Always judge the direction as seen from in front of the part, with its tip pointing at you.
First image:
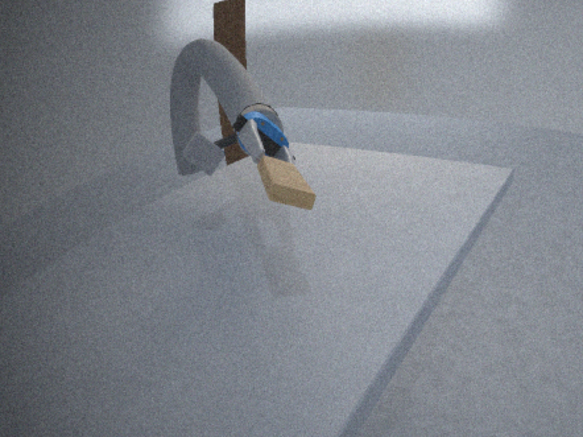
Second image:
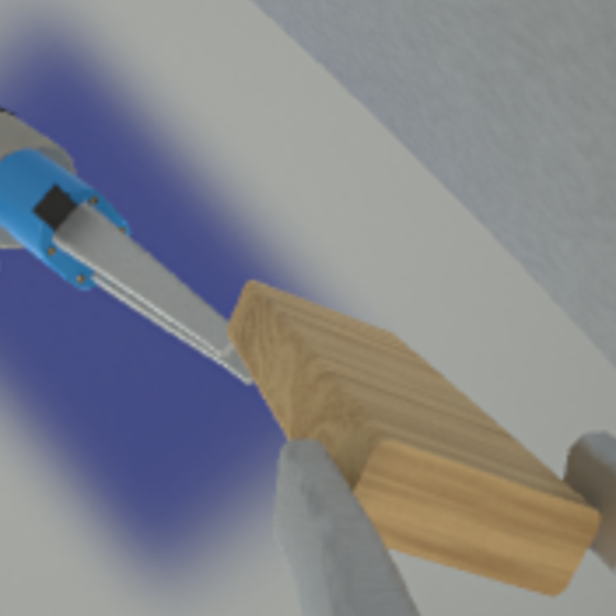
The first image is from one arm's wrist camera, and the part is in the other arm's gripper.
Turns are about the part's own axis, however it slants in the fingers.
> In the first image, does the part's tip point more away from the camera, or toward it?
Toward

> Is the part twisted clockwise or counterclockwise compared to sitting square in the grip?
Counterclockwise
